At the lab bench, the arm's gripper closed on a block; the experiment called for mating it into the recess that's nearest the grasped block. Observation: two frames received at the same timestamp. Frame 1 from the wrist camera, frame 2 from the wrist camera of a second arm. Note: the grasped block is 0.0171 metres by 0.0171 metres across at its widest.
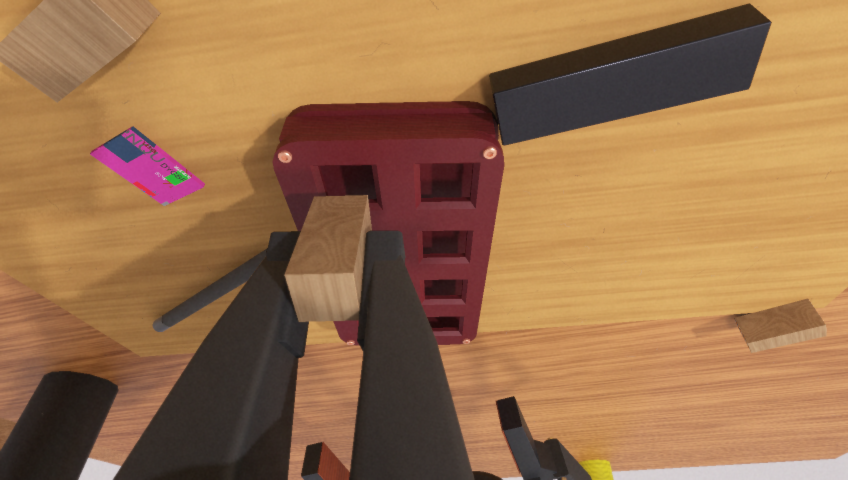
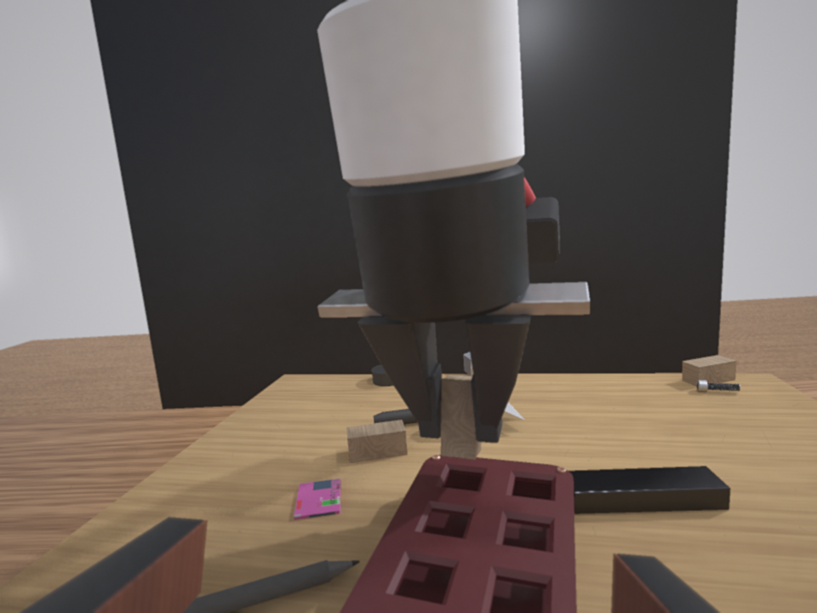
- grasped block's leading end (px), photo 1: (344, 217)
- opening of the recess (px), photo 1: (348, 189)
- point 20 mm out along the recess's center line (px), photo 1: (341, 232)
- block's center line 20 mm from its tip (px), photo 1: (335, 255)
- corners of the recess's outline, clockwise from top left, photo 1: (317, 170), (371, 169), (377, 206), (327, 207)
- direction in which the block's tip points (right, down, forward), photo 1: [-0.01, -0.60, 0.80]
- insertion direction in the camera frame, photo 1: [0.00, -0.77, 0.63]
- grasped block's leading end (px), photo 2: (461, 453)
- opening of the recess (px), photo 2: (462, 476)
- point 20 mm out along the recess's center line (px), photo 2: (460, 440)
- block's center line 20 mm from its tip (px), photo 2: (461, 413)
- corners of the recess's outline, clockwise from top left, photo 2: (449, 465), (483, 469), (476, 489), (440, 484)
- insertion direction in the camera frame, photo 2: [0.07, 0.98, 0.18]
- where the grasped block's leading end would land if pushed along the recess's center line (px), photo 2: (462, 477)
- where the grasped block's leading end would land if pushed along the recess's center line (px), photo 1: (349, 189)
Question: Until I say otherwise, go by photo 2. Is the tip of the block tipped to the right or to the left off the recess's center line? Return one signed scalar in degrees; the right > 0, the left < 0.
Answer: -4
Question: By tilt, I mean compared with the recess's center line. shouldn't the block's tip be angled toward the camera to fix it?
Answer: no
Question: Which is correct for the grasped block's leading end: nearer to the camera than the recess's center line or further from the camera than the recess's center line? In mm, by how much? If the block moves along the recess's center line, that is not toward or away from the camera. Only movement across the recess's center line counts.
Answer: 0 mm
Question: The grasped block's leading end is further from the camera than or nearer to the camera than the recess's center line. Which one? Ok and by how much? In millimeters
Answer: 0 mm
